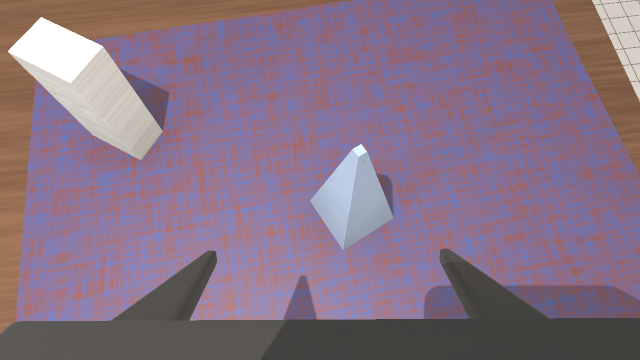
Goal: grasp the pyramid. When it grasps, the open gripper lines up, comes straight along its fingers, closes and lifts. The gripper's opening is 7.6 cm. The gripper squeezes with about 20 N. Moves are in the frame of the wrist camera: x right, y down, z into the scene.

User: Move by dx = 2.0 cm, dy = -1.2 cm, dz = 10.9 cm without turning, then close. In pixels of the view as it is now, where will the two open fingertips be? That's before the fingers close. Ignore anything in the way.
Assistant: (293, 204) and (423, 202)

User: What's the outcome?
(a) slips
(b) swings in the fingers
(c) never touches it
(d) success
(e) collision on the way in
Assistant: a
